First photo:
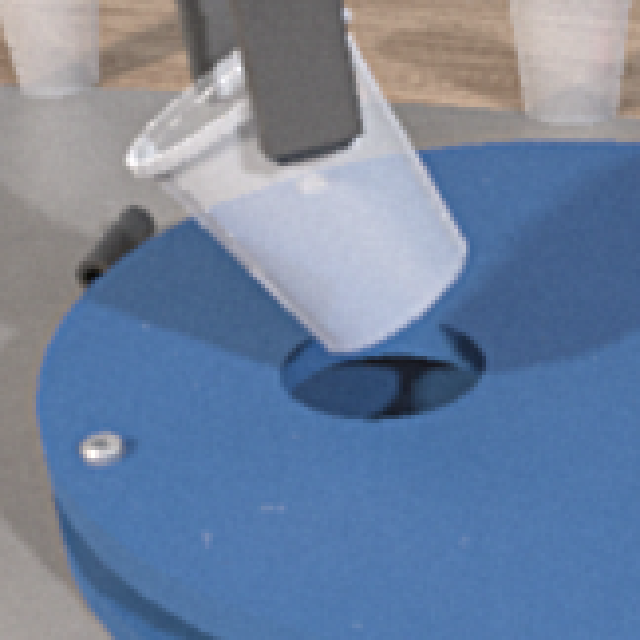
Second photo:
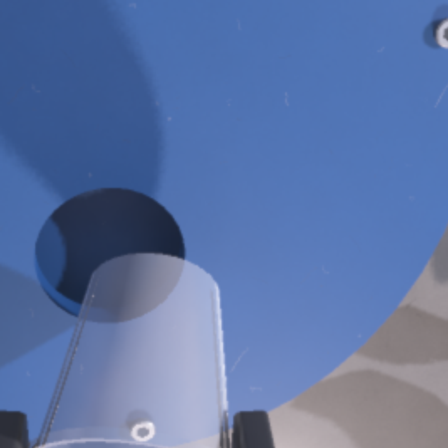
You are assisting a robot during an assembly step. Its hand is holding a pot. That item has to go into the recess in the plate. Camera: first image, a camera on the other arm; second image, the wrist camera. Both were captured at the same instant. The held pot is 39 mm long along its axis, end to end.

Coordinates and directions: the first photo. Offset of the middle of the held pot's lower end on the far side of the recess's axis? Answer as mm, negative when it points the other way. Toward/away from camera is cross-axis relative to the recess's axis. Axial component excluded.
-7.1
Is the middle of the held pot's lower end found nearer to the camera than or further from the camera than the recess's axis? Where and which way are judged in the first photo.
Nearer
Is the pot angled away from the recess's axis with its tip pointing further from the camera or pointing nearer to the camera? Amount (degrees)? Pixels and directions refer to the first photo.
3° nearer
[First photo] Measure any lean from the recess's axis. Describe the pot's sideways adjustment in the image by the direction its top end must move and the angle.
Right, 31°
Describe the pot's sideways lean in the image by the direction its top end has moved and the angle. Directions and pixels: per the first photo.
Left, 31°
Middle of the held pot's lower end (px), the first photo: [395, 293]
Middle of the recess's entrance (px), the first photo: [383, 365]
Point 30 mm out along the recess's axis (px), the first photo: [370, 187]
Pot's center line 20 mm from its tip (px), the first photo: [314, 187]
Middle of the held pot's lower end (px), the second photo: [154, 290]
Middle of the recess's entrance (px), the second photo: [110, 258]
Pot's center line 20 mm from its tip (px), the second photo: [143, 382]
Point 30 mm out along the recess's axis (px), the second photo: [121, 330]
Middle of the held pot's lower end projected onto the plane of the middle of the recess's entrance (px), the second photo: [145, 255]
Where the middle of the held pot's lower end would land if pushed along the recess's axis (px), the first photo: [401, 387]
